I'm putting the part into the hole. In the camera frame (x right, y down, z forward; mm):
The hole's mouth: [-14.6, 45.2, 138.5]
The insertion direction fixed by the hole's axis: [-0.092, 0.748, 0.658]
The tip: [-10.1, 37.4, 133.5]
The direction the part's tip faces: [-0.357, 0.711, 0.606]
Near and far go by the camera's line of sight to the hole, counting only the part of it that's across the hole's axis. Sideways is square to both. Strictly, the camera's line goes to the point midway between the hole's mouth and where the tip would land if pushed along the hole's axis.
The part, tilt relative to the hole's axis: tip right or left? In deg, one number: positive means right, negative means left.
-16
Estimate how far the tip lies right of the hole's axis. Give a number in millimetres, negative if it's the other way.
3.7
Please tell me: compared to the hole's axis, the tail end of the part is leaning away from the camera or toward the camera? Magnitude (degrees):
Away, 1°
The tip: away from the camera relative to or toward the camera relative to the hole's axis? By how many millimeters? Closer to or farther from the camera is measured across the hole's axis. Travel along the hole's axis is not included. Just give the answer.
Away, 1.4 mm
